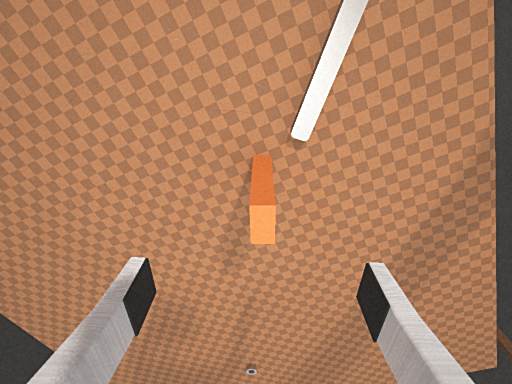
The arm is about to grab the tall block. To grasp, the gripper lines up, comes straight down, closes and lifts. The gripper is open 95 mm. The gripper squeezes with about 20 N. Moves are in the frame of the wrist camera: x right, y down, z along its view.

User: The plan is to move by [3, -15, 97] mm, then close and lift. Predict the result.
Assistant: It's held firmly, and lifts cleanly.

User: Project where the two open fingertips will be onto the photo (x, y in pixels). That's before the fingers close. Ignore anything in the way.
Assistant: [203, 219] and [317, 221]

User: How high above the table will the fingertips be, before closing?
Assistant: 55 mm

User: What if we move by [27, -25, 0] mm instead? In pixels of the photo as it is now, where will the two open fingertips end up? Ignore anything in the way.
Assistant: [210, 221] and [418, 226]

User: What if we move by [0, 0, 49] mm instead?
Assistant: [183, 251] and [329, 254]
